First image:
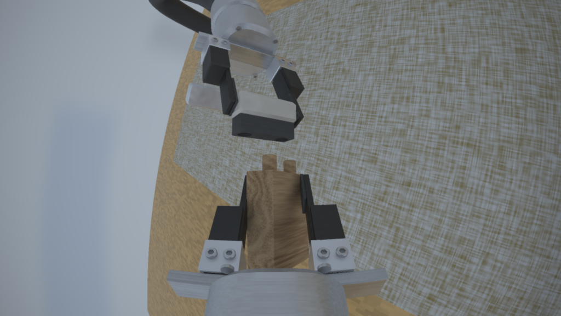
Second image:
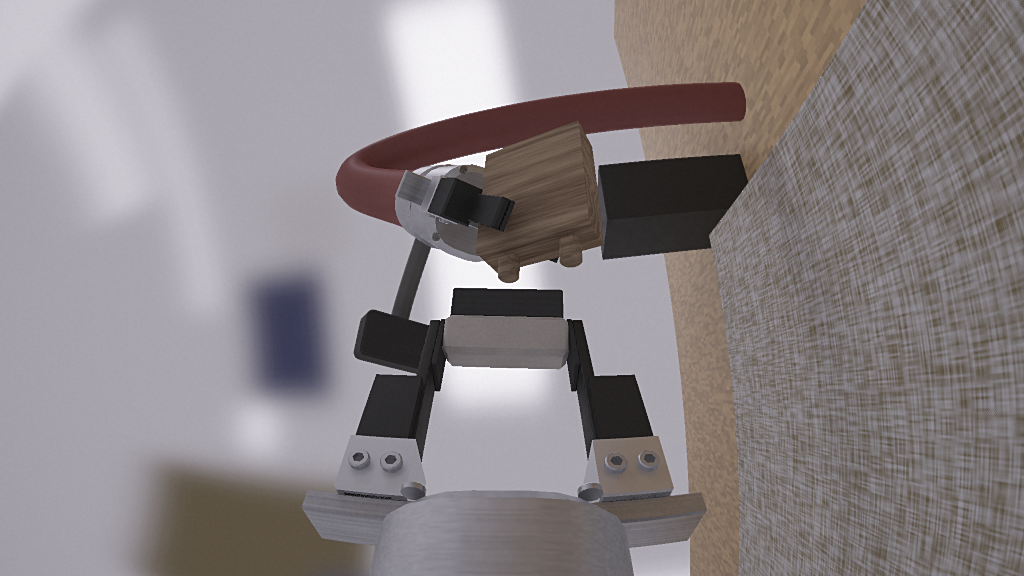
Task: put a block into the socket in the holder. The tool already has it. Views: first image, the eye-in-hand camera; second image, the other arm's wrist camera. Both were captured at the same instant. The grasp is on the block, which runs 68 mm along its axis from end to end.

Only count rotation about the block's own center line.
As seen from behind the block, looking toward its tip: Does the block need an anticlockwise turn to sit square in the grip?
No

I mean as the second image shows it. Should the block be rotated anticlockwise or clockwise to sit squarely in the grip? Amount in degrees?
29° anticlockwise

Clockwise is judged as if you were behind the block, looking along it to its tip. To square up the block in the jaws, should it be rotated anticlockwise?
No
